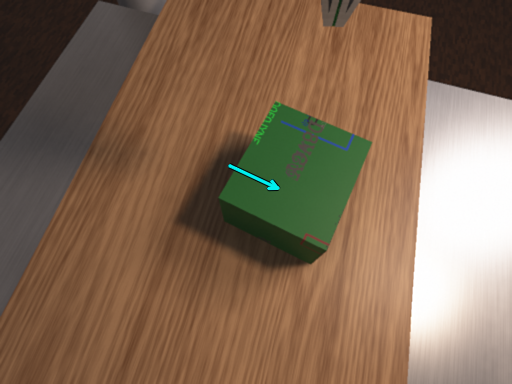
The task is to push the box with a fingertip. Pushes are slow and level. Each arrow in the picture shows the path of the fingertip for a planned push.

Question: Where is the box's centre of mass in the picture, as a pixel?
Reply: (293, 184)
